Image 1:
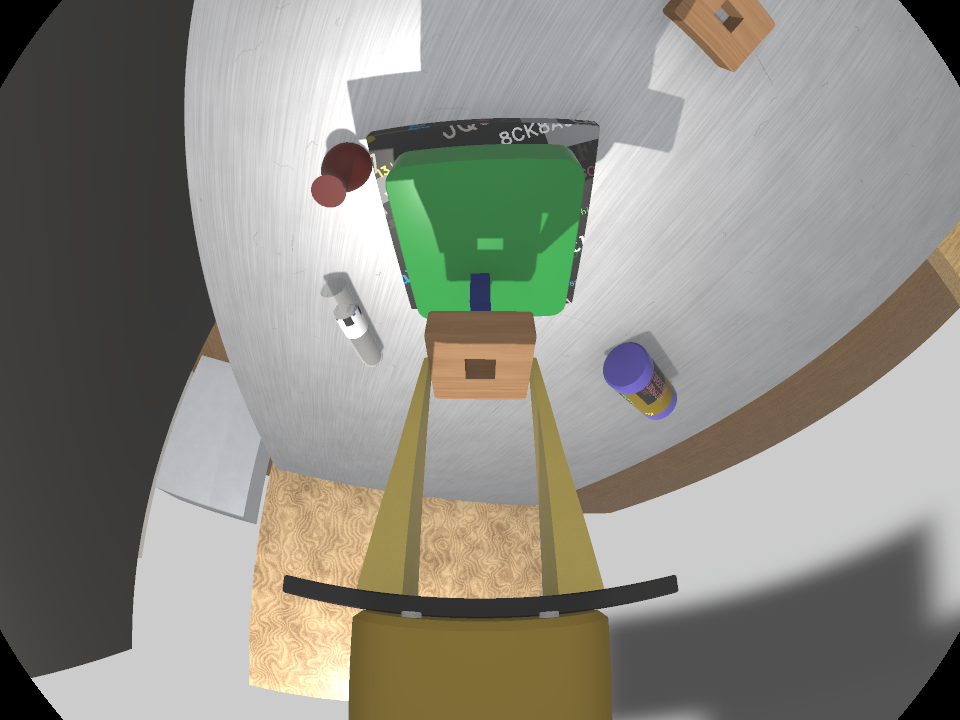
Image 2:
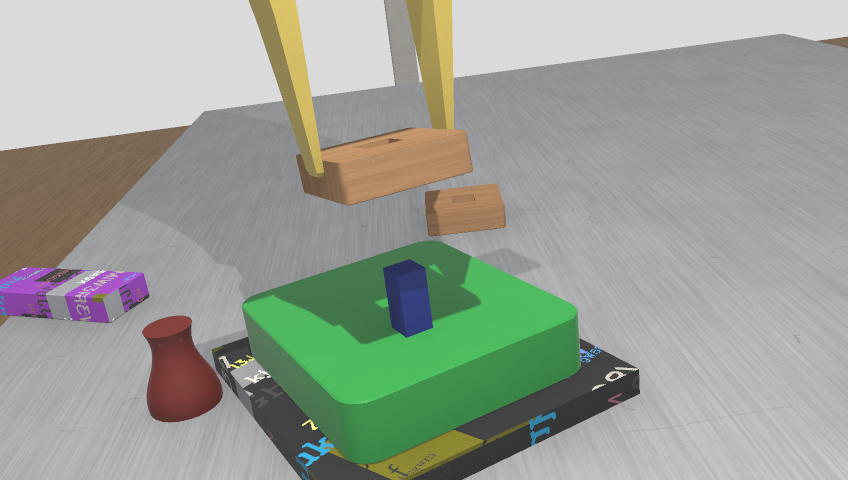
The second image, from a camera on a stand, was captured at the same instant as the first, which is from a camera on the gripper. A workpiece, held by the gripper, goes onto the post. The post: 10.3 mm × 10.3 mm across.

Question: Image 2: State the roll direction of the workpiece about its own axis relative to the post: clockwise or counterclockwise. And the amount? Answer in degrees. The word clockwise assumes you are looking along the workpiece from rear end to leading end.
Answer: clockwise, 3.2 deg
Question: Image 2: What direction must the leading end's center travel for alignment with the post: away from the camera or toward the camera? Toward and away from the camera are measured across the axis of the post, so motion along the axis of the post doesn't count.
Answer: toward
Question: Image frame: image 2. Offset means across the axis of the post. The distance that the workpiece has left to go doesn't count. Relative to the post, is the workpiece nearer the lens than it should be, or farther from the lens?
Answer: Farther
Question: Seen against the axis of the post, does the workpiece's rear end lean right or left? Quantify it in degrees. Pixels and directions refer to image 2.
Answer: left, 3.1 deg
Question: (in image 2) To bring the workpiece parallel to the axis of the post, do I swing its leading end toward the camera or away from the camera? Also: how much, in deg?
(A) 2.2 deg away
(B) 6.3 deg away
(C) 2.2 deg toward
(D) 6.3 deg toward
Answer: B
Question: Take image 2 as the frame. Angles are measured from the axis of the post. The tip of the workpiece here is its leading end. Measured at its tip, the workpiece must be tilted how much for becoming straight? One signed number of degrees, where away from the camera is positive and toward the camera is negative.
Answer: +6.3°
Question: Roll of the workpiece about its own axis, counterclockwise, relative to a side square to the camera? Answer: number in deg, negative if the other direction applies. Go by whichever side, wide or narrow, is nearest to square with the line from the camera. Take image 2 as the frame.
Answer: 21.8
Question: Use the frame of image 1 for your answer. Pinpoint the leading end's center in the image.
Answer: [480, 347]
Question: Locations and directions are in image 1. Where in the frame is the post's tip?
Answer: [480, 309]
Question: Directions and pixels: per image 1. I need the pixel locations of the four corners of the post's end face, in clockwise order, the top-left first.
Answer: [469, 302], [490, 301], [491, 315], [471, 316]
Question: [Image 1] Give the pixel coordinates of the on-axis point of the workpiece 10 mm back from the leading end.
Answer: [480, 364]
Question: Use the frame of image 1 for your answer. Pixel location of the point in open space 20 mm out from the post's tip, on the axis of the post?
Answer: [480, 339]
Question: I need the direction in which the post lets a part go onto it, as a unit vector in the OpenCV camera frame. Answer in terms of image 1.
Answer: [0.00, -0.82, 0.58]
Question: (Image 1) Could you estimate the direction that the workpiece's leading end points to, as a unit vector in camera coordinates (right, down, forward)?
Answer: [0.01, -0.74, 0.67]
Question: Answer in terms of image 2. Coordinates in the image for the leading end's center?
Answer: [385, 182]
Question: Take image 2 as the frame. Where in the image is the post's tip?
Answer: [403, 267]
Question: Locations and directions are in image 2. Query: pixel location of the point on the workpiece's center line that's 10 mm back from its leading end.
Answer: [379, 151]
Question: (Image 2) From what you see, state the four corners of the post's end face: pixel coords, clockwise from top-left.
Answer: [382, 267], [409, 259], [425, 267], [397, 276]
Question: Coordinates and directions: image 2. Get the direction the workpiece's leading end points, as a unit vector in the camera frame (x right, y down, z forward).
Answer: [0.18, 0.95, 0.25]
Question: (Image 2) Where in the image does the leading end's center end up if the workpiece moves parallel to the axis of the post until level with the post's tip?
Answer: [397, 263]
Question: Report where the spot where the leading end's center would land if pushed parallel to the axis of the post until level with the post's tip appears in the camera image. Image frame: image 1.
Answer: [480, 302]
